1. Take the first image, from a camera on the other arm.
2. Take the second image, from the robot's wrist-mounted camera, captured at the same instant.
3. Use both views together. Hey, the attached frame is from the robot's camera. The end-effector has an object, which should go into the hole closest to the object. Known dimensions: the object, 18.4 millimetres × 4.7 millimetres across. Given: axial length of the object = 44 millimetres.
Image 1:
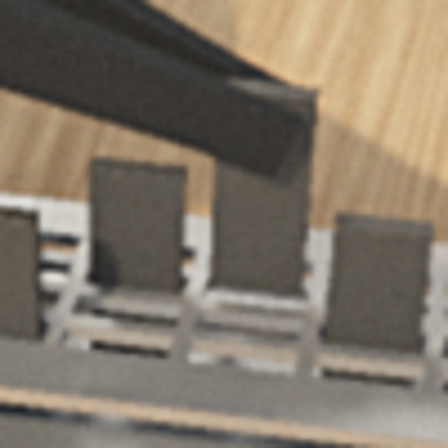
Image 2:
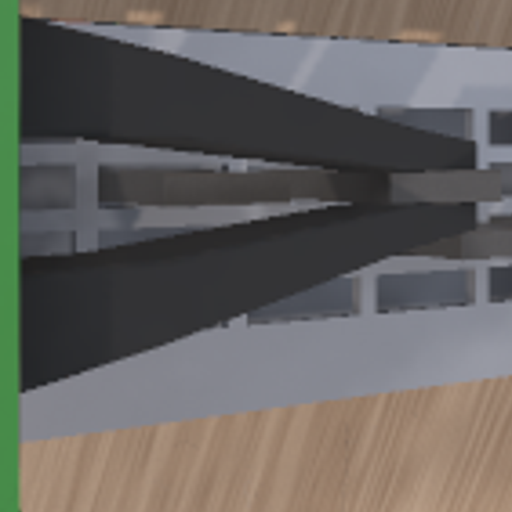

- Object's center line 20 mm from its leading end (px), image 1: (261, 198)
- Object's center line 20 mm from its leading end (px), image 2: (367, 184)
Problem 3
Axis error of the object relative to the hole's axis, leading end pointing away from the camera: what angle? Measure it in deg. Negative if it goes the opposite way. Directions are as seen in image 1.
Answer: 0
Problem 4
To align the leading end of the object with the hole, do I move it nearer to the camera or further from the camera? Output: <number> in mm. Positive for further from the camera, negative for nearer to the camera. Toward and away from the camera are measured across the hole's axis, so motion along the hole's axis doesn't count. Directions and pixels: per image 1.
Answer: -0.1
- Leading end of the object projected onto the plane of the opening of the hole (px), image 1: (256, 293)
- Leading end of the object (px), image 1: (256, 285)
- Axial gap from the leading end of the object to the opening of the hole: 2.1 mm
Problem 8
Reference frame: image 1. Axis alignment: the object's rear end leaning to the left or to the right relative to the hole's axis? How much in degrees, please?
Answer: 0°
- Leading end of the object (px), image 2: (311, 182)
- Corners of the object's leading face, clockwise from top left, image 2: (259, 169), (360, 168), (360, 195), (259, 197)
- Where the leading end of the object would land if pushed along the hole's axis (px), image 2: (305, 182)
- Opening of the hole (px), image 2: (305, 183)
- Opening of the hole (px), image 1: (255, 294)
